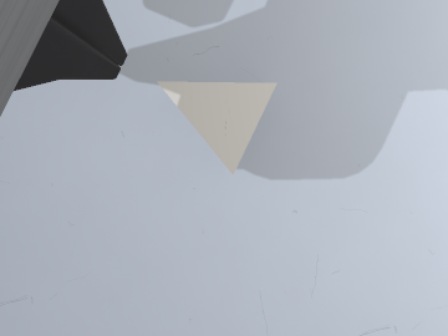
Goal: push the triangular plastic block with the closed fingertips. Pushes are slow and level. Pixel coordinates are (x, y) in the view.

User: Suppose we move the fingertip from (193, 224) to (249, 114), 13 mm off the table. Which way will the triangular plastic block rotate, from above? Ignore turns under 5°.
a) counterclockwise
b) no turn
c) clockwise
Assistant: a
